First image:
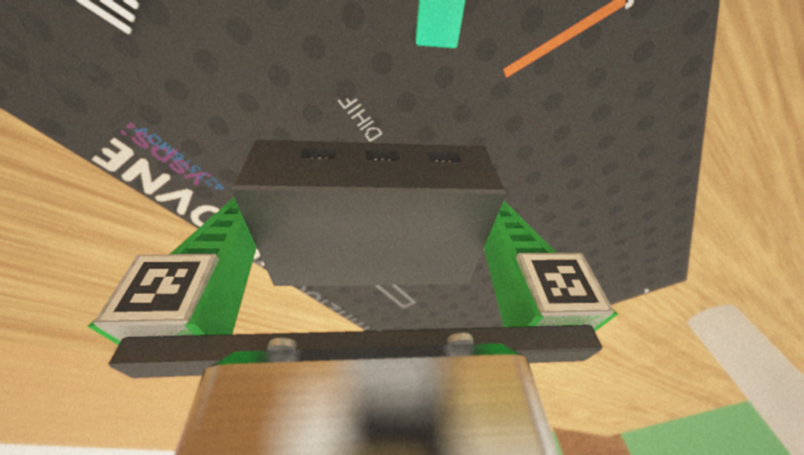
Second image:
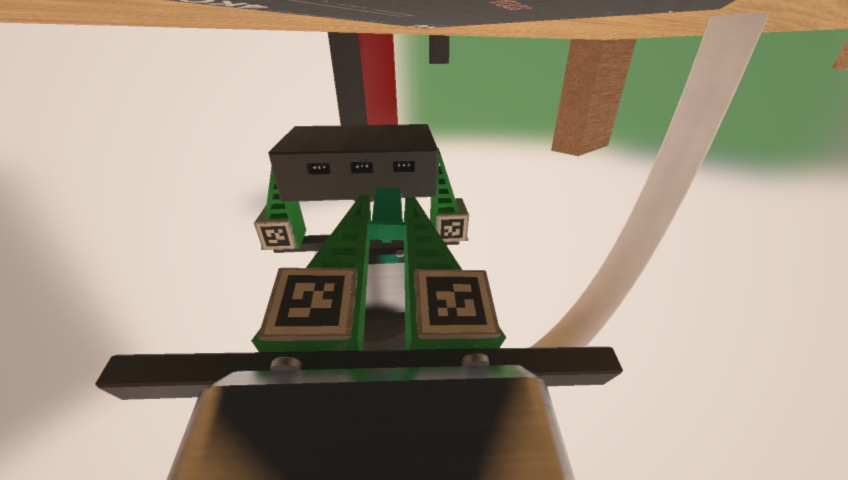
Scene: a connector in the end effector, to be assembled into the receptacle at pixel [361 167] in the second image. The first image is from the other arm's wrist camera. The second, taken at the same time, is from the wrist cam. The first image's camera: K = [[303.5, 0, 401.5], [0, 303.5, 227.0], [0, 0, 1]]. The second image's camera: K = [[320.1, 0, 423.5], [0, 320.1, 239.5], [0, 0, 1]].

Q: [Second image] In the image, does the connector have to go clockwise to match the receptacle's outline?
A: No.
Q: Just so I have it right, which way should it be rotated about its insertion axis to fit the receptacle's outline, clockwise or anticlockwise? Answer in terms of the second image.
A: Anticlockwise
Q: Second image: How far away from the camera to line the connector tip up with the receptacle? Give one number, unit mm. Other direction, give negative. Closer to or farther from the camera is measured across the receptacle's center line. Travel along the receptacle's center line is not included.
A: +3.0
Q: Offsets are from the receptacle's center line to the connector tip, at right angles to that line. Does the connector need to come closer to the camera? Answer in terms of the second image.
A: No.
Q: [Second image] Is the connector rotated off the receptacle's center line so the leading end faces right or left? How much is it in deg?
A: 0°
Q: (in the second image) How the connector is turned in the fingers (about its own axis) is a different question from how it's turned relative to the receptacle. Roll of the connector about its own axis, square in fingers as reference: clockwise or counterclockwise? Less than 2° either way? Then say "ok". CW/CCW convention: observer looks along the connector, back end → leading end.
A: ok
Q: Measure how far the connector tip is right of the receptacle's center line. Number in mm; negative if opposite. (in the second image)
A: +10.9
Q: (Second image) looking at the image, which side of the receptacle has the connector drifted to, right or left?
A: right
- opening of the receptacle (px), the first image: (382, 155)
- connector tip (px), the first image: (435, 43)
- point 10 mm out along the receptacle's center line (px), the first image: (383, 122)
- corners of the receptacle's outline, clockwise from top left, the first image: (366, 149), (398, 150), (399, 160), (365, 159)
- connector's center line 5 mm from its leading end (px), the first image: (439, 17)
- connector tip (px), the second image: (387, 192)
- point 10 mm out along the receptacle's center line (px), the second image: (360, 176)
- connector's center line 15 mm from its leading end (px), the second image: (387, 213)
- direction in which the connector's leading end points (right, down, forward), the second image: [-0.08, -0.54, 0.84]
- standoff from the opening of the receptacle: 29.0 mm
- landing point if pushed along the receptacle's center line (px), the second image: (388, 164)
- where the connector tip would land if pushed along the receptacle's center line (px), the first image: (420, 154)
